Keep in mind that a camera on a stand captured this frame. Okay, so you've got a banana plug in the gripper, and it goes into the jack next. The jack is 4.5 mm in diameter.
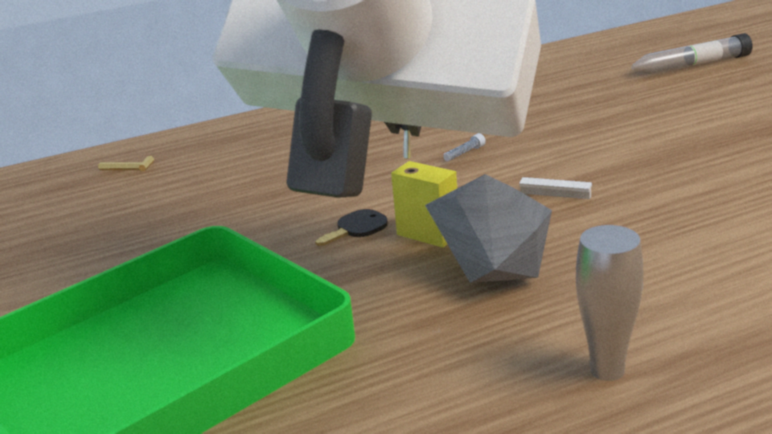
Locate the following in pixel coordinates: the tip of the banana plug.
(406, 157)

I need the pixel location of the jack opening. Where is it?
(411, 170)

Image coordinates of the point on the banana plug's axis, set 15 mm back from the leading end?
(407, 133)

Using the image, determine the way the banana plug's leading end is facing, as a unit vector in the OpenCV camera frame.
[0.01, 0.89, 0.46]

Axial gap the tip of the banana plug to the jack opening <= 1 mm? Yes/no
No

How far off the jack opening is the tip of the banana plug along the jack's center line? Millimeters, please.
8.6 mm

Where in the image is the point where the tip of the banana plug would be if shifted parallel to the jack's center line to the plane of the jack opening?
(408, 171)

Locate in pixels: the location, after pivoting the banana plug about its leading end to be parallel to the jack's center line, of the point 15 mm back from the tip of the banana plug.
(404, 133)
